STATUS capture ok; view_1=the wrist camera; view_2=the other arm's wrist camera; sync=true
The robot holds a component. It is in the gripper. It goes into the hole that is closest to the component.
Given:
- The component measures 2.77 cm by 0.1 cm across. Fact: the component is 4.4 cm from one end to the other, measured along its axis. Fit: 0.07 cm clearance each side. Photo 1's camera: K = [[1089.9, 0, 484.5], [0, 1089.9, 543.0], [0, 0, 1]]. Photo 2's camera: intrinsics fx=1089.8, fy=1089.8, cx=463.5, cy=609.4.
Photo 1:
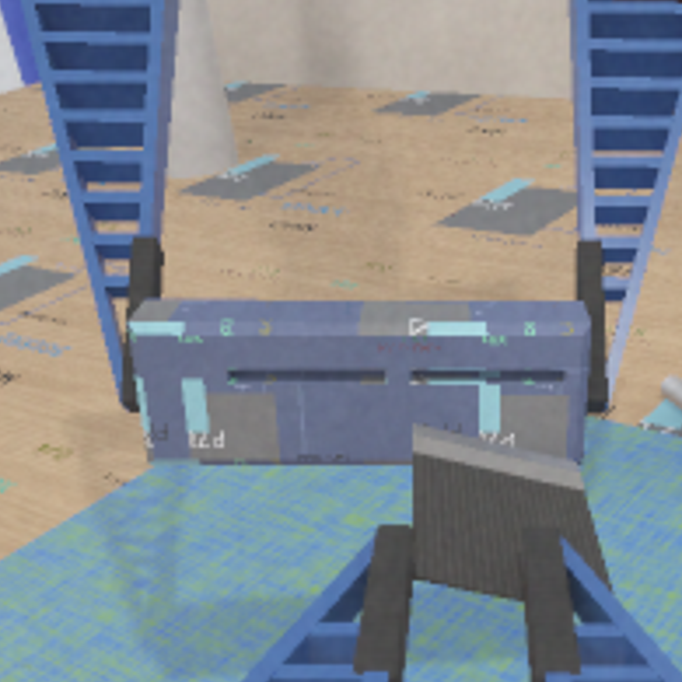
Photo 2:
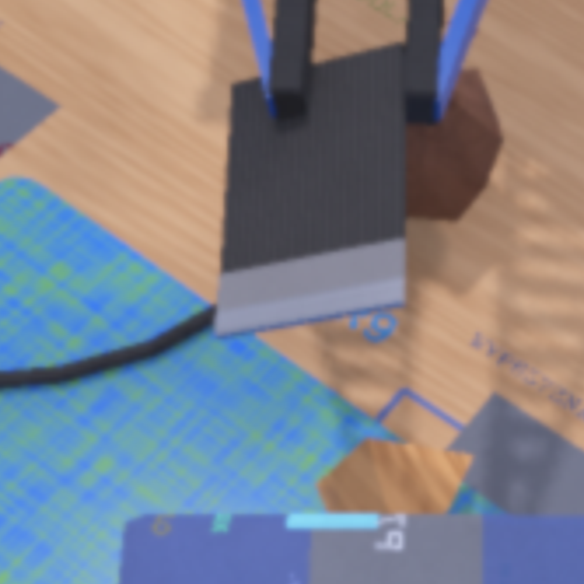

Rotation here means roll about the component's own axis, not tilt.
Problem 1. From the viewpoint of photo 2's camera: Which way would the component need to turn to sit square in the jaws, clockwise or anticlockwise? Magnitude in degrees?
clockwise, 15 degrees
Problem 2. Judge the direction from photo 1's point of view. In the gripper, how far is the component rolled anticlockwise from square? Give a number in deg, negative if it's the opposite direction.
-15
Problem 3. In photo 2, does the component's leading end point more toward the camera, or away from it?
toward
